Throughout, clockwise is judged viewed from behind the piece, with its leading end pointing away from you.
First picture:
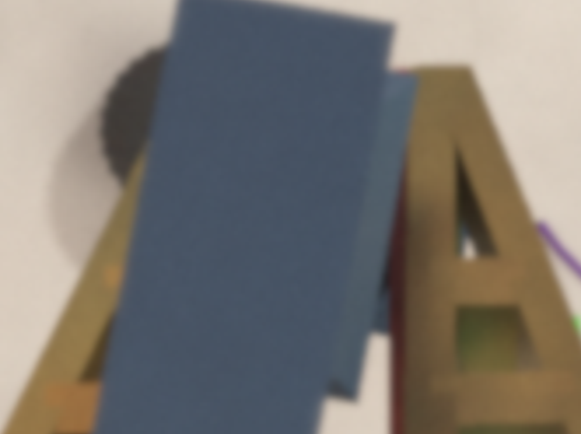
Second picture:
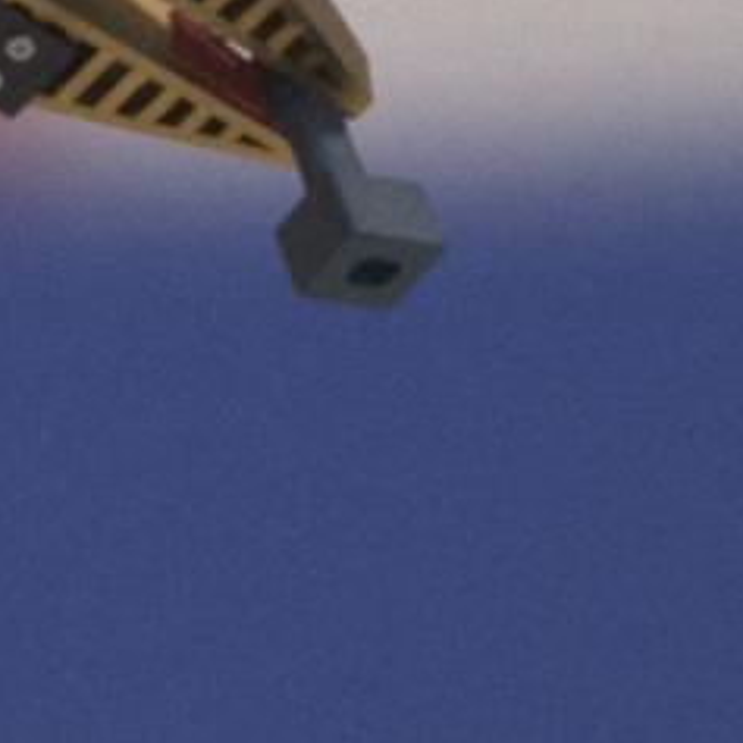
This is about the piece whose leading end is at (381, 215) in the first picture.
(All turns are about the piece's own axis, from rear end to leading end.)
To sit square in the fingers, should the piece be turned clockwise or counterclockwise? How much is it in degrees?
Counterclockwise, 12 deg
